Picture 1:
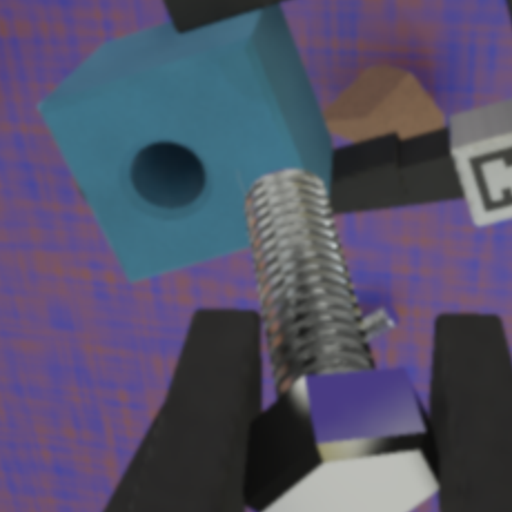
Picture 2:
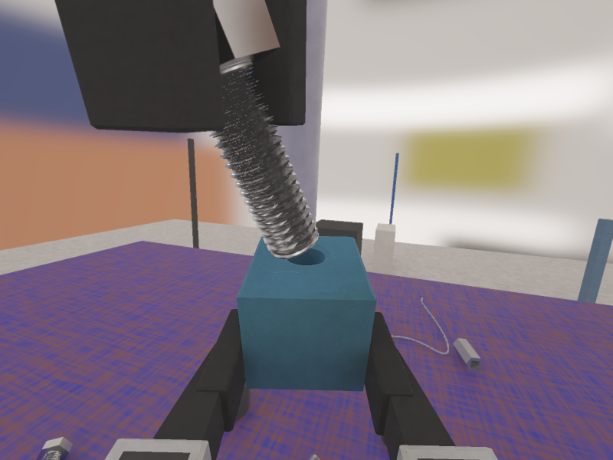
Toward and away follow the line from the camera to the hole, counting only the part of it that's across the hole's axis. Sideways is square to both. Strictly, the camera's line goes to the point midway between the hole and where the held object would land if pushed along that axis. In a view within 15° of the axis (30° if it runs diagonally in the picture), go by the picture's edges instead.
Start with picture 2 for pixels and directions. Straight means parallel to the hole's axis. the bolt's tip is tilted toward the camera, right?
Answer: no
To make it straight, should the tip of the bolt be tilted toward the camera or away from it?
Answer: The tip should be tilted 7.7° toward the camera.
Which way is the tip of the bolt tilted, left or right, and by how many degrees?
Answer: Right, 20.4 degrees
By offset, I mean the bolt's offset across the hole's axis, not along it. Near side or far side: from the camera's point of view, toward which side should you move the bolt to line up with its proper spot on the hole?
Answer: Far side
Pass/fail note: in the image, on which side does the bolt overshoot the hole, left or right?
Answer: Left
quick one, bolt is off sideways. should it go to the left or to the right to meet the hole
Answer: to the right
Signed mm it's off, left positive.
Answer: 3.0 mm
